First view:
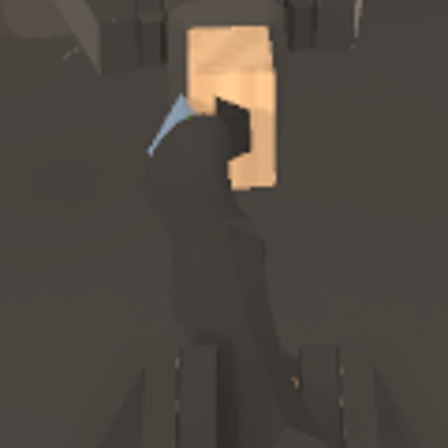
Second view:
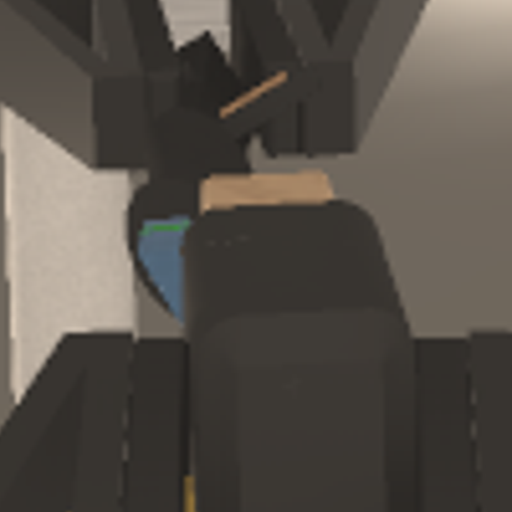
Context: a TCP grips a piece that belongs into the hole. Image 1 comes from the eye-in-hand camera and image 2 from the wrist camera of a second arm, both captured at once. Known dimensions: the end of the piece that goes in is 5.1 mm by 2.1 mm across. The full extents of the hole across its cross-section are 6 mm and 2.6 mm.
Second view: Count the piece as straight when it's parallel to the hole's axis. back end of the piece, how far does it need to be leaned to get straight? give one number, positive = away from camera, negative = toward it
-5.5°
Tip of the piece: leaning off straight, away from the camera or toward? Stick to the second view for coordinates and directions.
Toward
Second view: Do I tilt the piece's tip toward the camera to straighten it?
No.
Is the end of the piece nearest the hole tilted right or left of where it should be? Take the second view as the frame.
left
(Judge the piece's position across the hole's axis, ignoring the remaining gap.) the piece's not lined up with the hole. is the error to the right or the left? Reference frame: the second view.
to the left
